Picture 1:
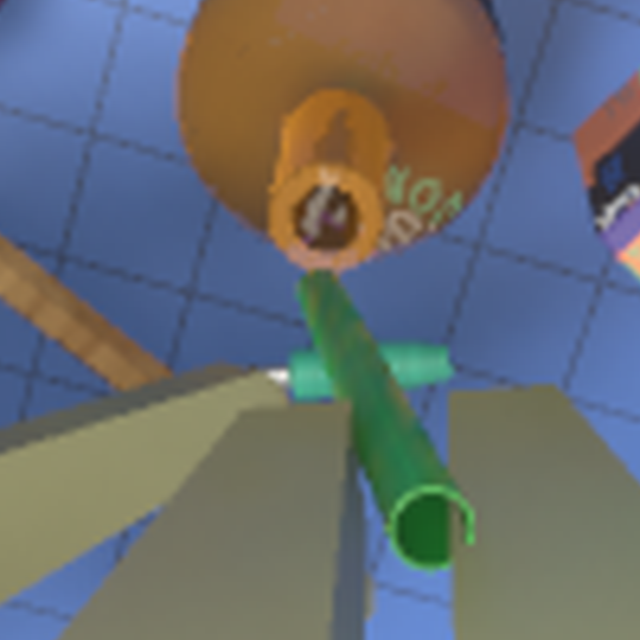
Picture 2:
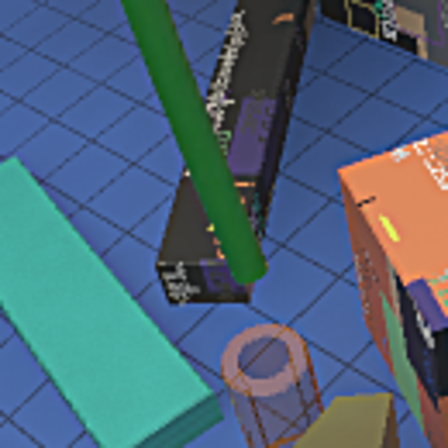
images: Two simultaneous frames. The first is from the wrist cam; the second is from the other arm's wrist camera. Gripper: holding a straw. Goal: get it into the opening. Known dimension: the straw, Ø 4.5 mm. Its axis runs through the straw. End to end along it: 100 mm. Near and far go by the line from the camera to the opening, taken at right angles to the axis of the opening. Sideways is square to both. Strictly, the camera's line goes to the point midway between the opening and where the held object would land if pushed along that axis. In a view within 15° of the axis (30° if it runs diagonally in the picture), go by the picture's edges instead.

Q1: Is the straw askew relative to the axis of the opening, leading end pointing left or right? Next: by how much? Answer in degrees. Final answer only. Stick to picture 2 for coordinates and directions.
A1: 5° right
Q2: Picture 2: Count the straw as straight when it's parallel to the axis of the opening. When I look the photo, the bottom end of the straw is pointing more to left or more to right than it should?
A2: right
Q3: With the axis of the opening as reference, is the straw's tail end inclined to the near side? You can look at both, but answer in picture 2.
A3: No
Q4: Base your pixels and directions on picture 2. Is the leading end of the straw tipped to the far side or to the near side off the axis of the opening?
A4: Near side
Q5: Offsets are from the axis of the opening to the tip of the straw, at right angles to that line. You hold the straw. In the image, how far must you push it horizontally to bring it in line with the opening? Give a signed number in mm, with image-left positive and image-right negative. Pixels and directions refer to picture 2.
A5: +1.5 mm
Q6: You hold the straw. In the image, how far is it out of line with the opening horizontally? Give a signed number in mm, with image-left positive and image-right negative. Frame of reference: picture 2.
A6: -1.5 mm
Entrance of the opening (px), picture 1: (326, 219)
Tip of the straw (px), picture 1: (320, 291)
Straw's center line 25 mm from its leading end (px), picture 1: (337, 327)
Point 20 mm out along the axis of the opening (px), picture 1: (317, 281)
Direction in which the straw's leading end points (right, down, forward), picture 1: [-0.14, -0.19, 0.97]
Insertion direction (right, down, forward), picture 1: [-0.04, -0.39, 0.92]
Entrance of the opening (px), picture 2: (263, 357)
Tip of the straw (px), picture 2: (250, 272)
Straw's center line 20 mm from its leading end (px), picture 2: (194, 133)
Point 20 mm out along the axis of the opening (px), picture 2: (232, 254)
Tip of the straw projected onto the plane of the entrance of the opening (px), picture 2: (276, 360)
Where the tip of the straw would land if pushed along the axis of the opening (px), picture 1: (327, 236)
